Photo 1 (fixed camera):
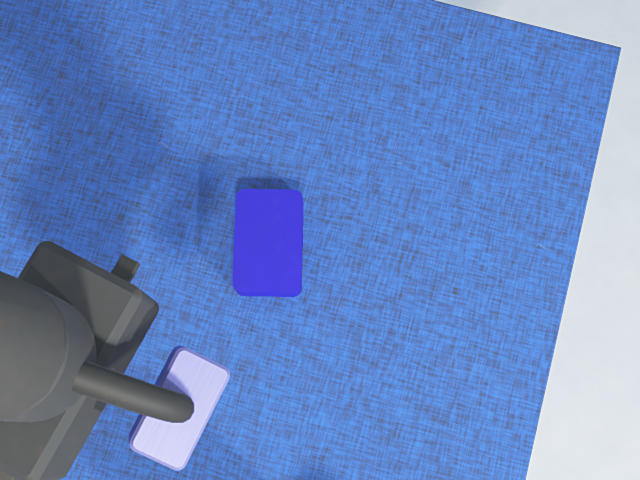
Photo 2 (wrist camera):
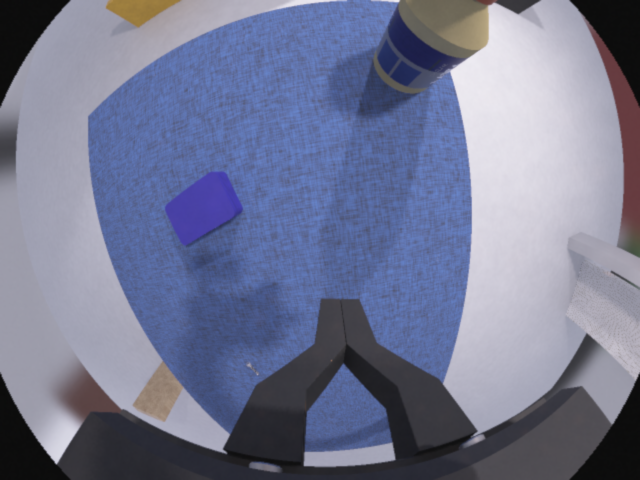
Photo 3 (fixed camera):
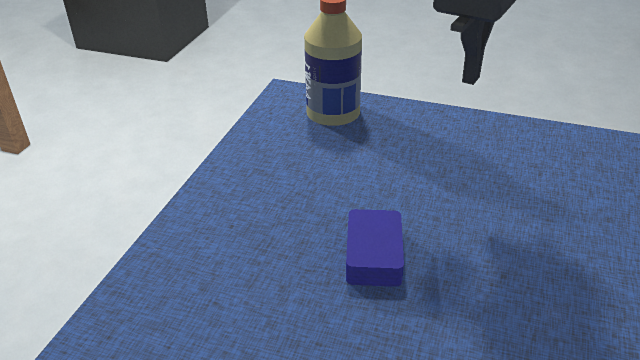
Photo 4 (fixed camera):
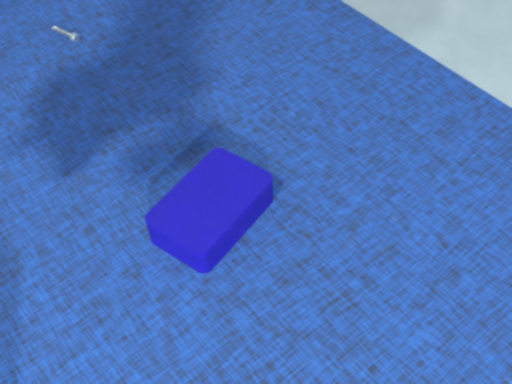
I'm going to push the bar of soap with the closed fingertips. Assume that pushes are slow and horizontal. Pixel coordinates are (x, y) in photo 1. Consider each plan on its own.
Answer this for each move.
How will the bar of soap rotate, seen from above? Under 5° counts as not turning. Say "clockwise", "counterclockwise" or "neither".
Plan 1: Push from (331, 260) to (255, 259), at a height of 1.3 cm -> clockwise
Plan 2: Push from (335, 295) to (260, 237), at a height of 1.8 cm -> clockwise
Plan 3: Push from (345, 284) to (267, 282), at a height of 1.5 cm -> clockwise
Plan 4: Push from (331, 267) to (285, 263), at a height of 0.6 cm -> clockwise
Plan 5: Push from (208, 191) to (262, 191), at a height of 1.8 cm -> clockwise
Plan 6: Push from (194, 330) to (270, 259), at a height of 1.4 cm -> counterclockwise
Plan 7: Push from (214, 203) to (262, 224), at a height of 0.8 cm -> clockwise
